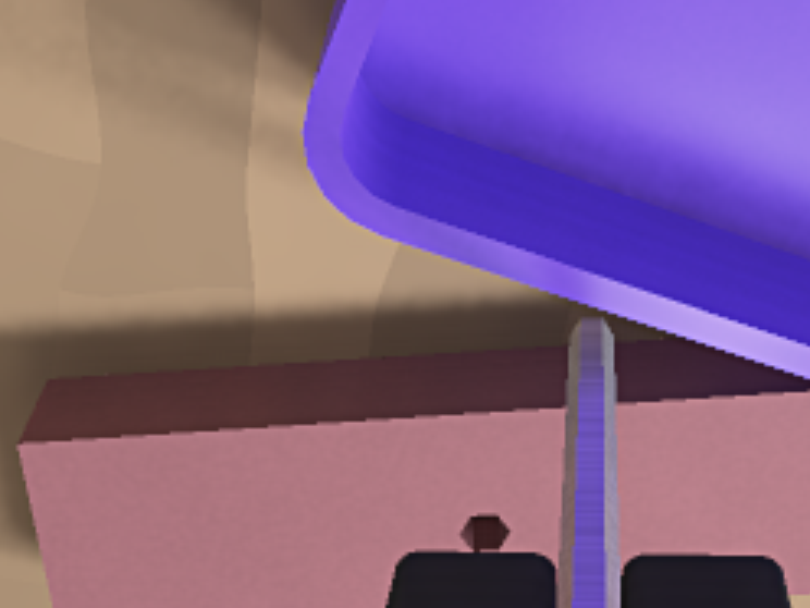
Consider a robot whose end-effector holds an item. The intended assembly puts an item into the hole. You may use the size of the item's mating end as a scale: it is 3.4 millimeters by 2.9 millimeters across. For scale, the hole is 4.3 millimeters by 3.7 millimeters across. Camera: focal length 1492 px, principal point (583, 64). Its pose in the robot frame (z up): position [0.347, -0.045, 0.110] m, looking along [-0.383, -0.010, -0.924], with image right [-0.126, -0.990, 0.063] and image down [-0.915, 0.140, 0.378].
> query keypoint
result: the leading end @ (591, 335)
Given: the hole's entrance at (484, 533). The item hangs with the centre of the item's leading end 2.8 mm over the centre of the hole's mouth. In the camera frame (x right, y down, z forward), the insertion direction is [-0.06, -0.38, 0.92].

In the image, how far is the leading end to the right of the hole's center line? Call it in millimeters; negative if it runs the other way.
9.4
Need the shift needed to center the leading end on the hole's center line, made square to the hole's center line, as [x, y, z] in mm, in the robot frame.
[-19.4, 11.2, 0.0]
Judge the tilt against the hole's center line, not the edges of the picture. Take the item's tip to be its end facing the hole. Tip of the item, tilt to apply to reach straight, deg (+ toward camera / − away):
10°
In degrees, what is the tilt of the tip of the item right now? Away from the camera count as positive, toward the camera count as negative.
+10°
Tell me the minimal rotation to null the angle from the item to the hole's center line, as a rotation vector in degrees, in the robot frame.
[3, -11, 0]
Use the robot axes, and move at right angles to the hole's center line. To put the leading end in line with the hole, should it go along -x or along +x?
-x
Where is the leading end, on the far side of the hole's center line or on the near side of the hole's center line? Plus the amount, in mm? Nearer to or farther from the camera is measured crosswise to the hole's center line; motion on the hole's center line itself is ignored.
near side, 20.4 mm
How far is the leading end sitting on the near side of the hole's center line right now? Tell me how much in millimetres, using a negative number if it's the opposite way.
20.4
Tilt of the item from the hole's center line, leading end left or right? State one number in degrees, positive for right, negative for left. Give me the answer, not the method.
4
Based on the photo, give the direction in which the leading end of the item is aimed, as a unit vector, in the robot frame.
[-0.18, -0.05, -0.98]
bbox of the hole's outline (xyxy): [460, 514, 509, 551]
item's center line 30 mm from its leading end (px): (589, 538)
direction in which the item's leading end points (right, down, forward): [0.01, -0.21, 0.98]
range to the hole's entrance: 13.1 cm
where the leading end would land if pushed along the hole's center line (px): (589, 316)
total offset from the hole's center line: 22.5 mm
